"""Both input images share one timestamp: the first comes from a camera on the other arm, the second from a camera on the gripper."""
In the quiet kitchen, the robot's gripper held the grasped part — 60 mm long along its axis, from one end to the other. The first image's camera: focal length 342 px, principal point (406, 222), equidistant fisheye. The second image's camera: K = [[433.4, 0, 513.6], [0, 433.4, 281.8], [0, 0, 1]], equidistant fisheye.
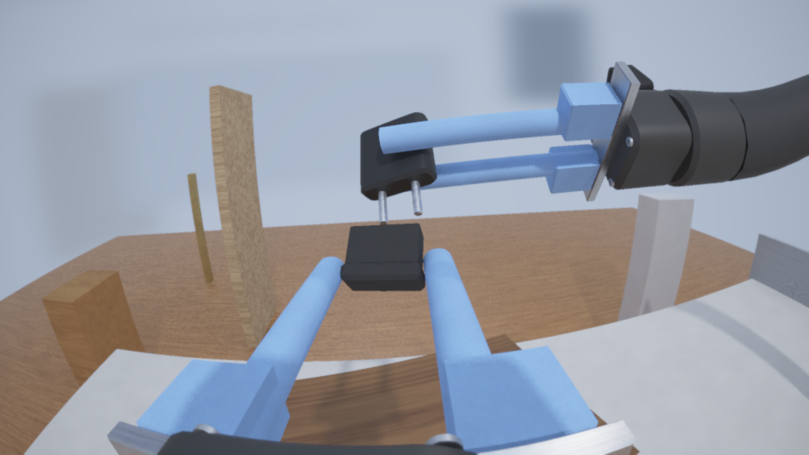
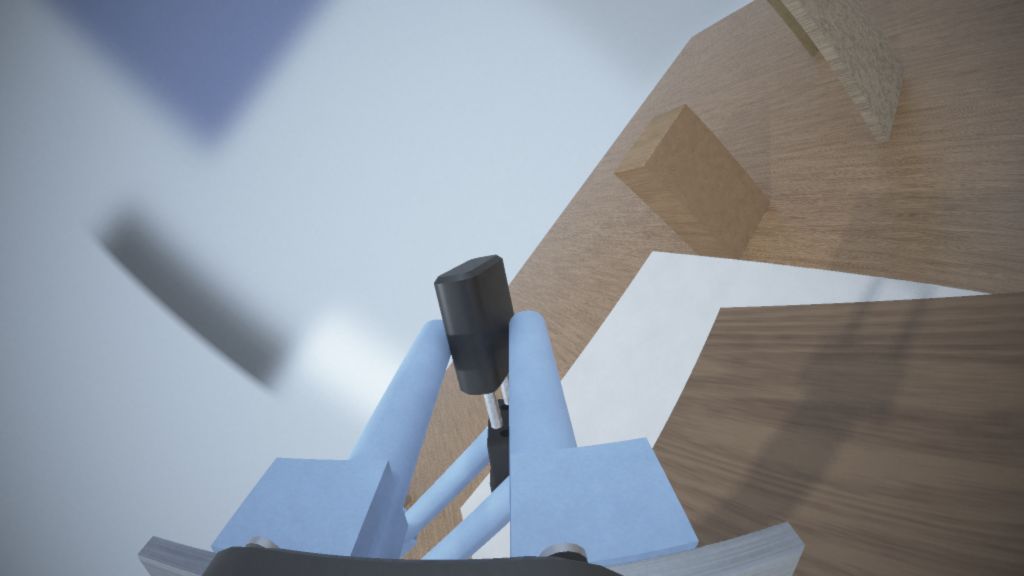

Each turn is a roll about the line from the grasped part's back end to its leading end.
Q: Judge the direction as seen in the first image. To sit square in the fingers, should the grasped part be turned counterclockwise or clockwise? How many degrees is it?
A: Clockwise, 14.4 degrees

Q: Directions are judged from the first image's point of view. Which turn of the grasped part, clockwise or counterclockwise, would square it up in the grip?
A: Clockwise

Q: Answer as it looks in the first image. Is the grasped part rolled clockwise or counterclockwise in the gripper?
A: Counterclockwise
